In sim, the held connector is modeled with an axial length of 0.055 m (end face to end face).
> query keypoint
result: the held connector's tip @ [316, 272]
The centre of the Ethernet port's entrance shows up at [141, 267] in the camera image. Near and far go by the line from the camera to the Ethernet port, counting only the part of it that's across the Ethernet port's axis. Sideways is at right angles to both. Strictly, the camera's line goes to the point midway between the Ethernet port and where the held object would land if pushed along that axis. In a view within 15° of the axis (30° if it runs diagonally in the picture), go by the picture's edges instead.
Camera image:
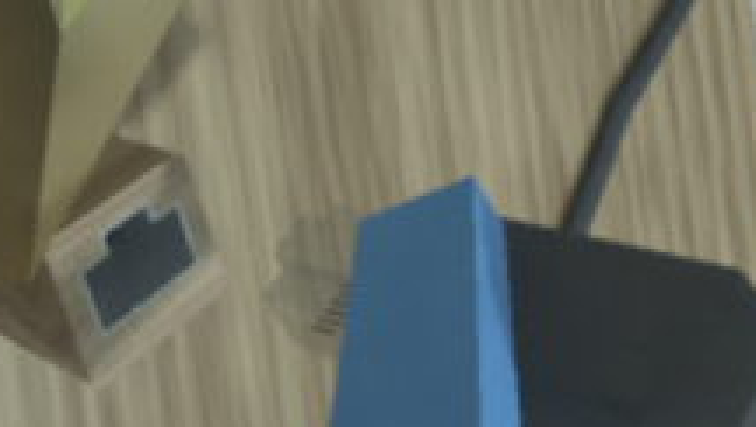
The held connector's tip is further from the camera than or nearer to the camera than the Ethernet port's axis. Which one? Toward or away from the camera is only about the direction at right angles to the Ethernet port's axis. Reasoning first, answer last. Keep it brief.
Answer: Tip at [316, 272], Ethernet port at [141, 267]
Gap along the axis ≈ 20.8 mm
Pushed straight in, it lands at [196, 229]
Its miss has a component of 37.4 px further from the camera
Scale that way ≈ 7.47 px/mm
Offset = 37.4 / 7.47 = 5.0 mm
So: further
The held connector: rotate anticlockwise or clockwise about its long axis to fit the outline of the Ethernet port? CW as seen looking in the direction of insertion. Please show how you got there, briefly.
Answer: Across its tip, its midline runs from [277, 321] to [352, 227]
Matched to the Ethernet port, that would run from [271, 309] to [358, 238]
So it's rolled about 14° anticlockwise
So: clockwise
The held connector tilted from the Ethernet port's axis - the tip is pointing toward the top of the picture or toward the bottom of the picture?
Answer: down
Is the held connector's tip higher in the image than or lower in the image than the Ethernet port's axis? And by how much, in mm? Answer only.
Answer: 5.4 mm higher
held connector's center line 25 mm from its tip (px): [489, 324]
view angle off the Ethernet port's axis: 36°
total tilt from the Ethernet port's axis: 4°
